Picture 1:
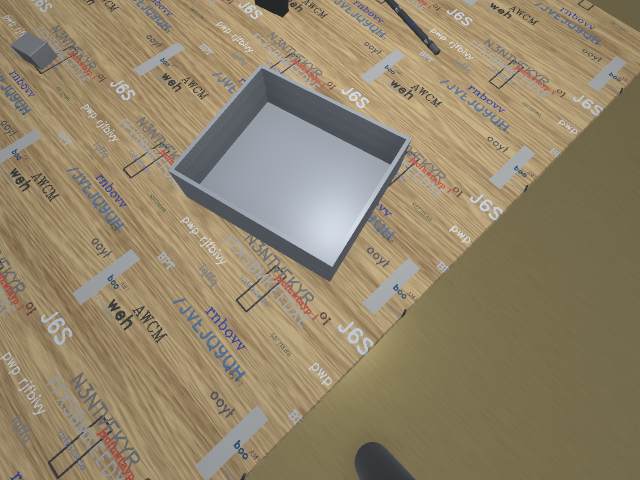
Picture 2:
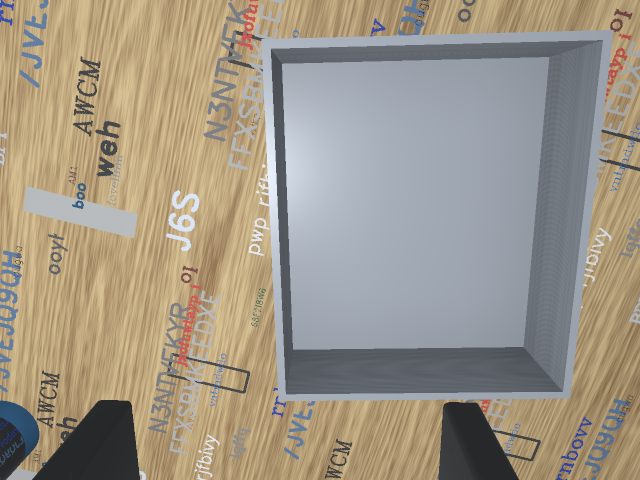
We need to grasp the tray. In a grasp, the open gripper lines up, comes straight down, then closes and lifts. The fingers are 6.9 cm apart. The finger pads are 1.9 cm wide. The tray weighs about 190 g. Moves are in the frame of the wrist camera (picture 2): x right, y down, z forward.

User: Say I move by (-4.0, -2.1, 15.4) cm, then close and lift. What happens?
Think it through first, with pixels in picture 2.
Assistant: Open fingertips: (172, 284) and (296, 285)
Their height above the table: 2.6 cm
Way in: clear.
The fingers overlap it by 2.7 cm from their tips.
Width at the pads: 0.4 cm
Once gripped, the pads press on it head-on.
Weight: about 190 g
Center of mass: (415, 220), 8.1 cm horizontally from the middle of where it's gripped
The pads can hold that.
Answer: It's held firmly, and lifts cleanly.
